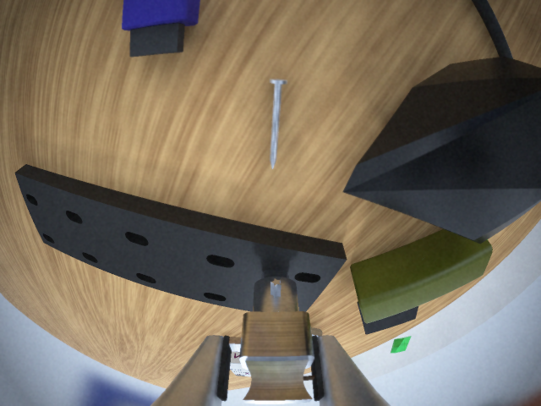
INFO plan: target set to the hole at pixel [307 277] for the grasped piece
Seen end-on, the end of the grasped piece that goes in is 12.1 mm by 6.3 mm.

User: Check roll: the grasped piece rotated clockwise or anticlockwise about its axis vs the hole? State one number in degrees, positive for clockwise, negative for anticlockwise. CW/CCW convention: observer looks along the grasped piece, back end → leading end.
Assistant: -15

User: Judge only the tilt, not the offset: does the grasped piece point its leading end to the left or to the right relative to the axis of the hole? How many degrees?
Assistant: 2° left

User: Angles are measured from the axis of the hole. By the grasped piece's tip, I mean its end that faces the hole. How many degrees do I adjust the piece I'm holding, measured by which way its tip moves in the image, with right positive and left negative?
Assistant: 2°

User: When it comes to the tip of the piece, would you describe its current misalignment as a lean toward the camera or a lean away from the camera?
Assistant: Away

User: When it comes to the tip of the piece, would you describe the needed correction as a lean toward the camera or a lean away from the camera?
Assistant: Toward

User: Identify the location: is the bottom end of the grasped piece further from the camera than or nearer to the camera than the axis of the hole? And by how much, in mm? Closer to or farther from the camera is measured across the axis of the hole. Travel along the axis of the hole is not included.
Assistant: 5.0 mm nearer

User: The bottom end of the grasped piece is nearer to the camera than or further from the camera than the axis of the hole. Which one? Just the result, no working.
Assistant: Nearer

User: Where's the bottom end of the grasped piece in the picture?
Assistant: (275, 273)

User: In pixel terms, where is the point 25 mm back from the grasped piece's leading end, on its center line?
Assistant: (276, 321)

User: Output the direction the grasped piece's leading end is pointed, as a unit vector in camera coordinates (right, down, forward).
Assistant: [0.00, -0.52, 0.85]

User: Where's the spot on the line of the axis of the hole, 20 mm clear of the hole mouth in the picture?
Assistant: (311, 315)

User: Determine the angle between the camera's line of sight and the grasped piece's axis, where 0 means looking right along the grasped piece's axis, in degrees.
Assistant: 49

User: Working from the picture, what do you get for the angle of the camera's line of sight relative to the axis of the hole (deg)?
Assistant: 55

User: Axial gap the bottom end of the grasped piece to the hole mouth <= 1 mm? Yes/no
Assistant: Yes

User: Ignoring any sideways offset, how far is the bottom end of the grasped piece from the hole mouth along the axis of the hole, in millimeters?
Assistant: 0.4 mm

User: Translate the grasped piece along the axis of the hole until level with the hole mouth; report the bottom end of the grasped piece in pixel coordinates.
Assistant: (275, 273)

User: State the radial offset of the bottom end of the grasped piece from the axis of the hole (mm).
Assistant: 15.8
